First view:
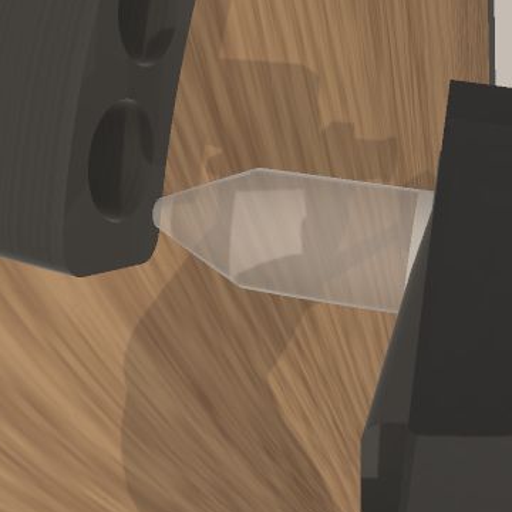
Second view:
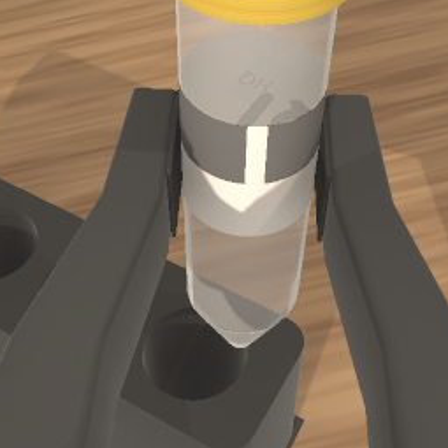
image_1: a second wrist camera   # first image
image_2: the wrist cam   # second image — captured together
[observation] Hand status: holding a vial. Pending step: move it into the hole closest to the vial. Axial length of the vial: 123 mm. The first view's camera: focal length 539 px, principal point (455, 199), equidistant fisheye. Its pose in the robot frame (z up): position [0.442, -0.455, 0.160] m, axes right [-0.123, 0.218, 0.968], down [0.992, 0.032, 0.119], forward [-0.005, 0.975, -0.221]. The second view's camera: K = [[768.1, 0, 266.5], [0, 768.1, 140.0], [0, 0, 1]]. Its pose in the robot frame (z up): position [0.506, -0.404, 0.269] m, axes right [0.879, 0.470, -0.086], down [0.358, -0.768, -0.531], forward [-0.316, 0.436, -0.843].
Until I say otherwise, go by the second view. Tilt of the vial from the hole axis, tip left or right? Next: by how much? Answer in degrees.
1° left
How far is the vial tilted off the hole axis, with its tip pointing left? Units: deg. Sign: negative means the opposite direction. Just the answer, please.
1
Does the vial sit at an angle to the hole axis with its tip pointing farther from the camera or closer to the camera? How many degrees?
0°
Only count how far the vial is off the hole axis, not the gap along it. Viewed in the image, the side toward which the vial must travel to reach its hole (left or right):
Left
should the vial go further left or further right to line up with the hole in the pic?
further left
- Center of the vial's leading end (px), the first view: (159, 212)
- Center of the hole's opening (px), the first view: (123, 160)
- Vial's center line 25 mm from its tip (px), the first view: (254, 228)
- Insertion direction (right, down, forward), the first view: [-0.99, -0.12, -0.04]
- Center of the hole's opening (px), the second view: (195, 351)
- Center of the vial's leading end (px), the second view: (240, 336)
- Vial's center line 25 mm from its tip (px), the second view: (242, 282)
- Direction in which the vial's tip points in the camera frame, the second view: [-0.05, 0.71, 0.71]
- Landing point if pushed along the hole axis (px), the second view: (239, 353)
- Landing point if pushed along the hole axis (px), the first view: (130, 207)
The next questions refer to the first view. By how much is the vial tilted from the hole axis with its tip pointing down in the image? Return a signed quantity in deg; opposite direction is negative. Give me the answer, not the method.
-1
